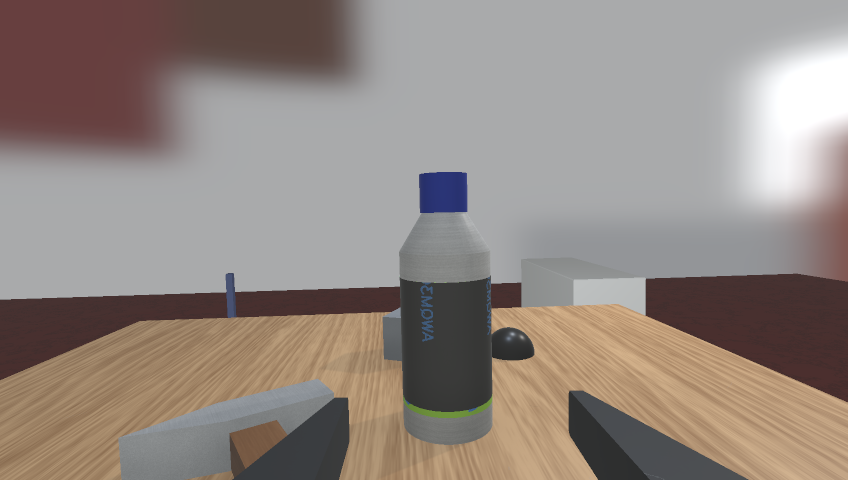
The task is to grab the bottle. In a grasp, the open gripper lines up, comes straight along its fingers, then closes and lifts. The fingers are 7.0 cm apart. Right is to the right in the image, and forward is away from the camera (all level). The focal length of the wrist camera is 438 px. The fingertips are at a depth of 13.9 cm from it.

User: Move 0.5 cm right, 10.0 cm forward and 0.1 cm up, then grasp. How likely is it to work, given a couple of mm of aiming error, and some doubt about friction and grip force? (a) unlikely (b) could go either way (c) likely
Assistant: a
